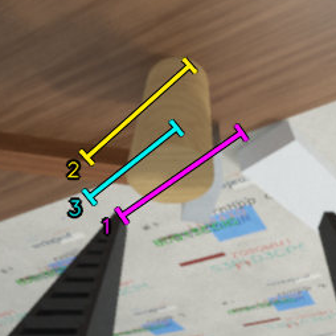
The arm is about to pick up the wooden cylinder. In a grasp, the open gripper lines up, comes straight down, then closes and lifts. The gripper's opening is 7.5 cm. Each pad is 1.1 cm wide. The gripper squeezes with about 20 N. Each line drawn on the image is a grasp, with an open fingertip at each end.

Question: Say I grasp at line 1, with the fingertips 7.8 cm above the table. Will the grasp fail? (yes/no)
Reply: yes
